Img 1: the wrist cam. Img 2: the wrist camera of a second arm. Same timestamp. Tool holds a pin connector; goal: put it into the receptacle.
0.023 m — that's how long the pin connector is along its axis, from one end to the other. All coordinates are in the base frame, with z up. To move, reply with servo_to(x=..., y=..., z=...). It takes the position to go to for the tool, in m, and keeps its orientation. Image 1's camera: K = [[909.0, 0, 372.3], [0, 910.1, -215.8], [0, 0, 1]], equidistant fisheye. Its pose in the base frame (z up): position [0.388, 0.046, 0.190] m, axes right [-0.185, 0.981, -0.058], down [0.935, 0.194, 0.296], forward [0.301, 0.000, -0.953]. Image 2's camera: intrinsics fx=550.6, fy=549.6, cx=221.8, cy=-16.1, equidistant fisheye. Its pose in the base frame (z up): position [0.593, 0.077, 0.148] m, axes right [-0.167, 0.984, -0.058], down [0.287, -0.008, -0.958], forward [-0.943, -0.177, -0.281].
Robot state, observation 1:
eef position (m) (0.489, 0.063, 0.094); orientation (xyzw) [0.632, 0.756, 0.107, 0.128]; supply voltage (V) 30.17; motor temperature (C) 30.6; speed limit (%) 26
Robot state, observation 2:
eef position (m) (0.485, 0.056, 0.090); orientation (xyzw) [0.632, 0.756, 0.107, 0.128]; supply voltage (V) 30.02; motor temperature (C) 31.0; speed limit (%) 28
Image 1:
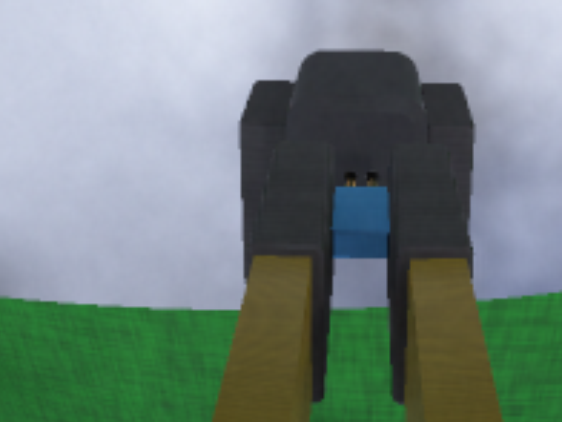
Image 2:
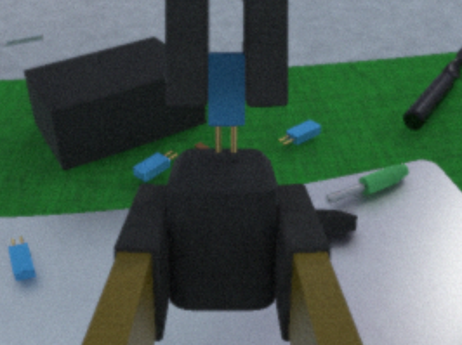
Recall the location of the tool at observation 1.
(0.489, 0.063, 0.094)
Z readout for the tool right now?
0.090
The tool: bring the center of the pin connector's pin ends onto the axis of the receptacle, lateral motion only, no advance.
servo_to(x=0.485, y=0.056, z=0.090)
